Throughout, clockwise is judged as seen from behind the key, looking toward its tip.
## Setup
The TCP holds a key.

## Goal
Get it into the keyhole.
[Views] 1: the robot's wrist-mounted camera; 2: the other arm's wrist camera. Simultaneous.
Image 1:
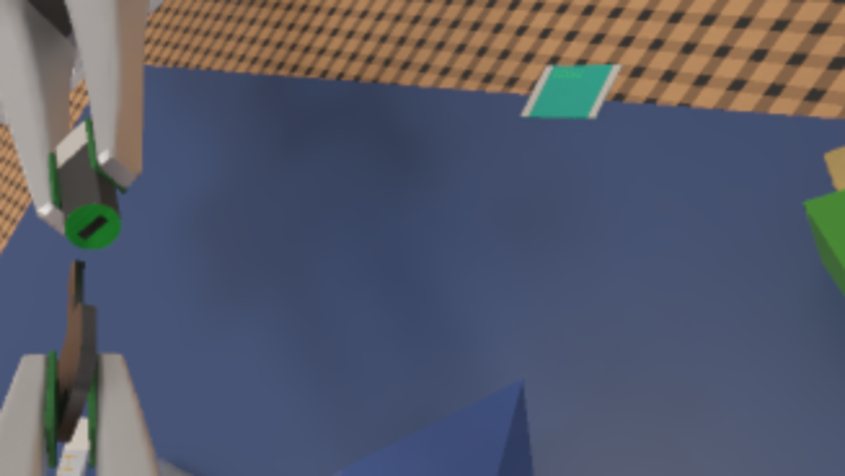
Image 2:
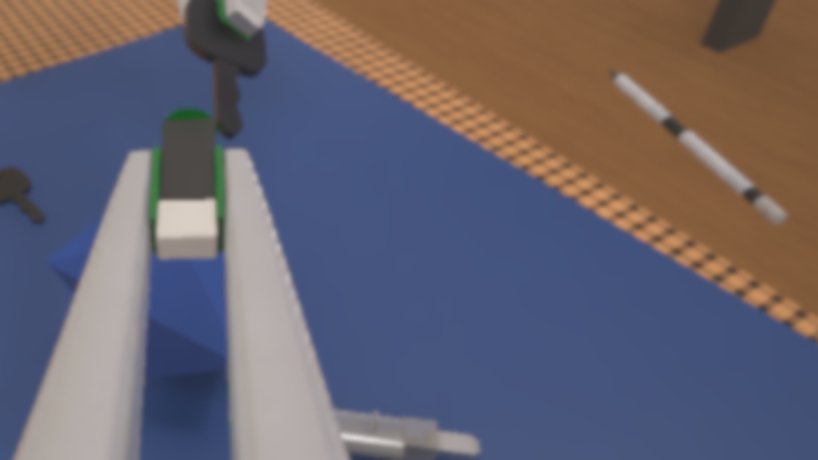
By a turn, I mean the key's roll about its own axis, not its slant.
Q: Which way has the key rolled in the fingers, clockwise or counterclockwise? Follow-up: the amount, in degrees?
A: 16.6° clockwise
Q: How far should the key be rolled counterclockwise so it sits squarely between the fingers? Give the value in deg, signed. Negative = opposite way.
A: 16.6
